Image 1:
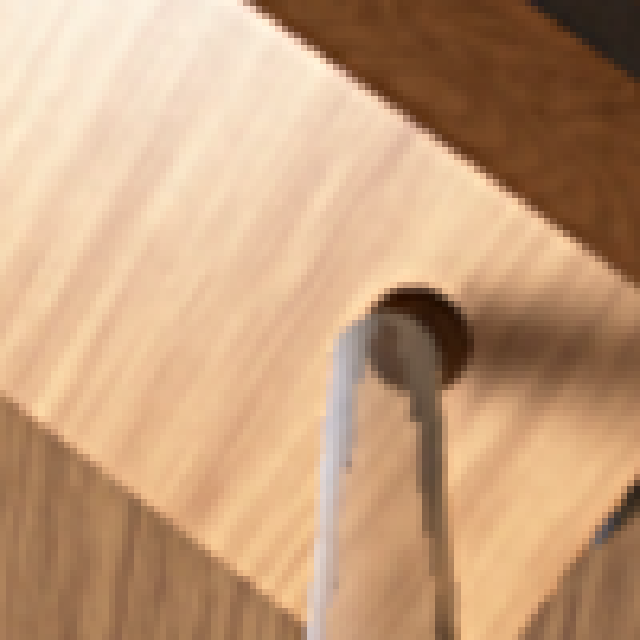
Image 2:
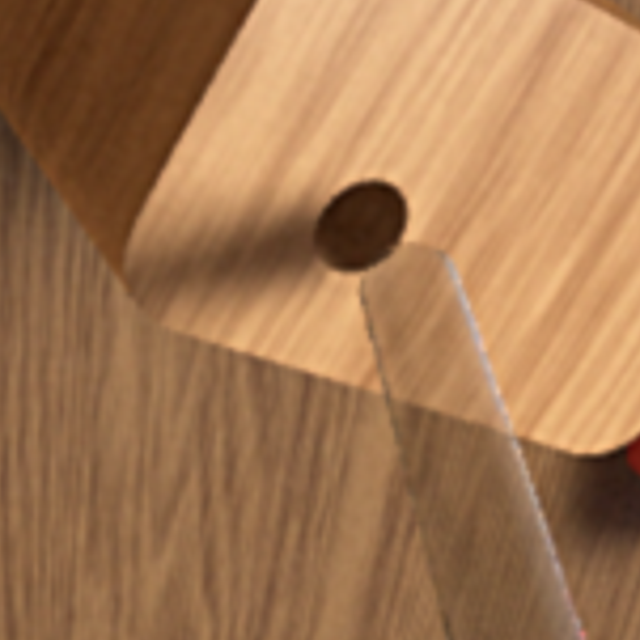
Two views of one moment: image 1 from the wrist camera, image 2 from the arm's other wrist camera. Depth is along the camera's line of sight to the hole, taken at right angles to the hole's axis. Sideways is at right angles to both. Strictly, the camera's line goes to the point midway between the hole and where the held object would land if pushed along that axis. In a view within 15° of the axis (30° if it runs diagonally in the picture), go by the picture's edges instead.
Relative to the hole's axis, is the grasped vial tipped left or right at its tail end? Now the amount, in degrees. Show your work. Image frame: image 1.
Tip at (383, 361)
50 mm back along its center line: (383, 561)
If it were straight, that would be at (150, 548)
The difference has a component of 221.2 px right
At about 13.93 px/mm, that's 221.2 / 13.93 = 15.9 mm
Its tail end leans asin(15.9 / 50) = 19° that way, so its tip points left
So: right, 19°
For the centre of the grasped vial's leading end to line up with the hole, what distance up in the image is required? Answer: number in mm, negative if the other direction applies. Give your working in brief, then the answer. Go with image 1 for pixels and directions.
Tip at (383, 361), hole at (417, 340)
Gap along the axis ≈ 9.8 mm
Pushed straight in, it lands at (419, 334)
Its miss has a component of 6.8 px up in the image
Scale that way ≈ 10.87 px/mm
Offset = 6.8 / 10.87 = 0.6 mm
So: -0.6
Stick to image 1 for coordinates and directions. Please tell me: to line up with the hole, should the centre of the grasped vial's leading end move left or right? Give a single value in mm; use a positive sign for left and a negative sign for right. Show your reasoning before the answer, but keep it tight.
Tip at (383, 361), hole at (417, 340)
Gap along the axis ≈ 9.8 mm
Pushed straight in, it lands at (419, 334)
Its miss has a component of 1.9 px right
Scale that way ≈ 10.77 px/mm
Offset = 1.9 / 10.77 = 0.2 mm
So: +0.2
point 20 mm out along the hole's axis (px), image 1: (342, 400)
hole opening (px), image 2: (361, 226)
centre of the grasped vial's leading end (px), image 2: (407, 281)
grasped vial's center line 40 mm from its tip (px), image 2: (493, 567)
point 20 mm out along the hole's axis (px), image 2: (462, 330)
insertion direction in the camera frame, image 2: [-0.42, -0.52, 0.74]
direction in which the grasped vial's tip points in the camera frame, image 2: [-0.11, -0.58, 0.81]
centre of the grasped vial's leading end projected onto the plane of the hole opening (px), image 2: (360, 232)
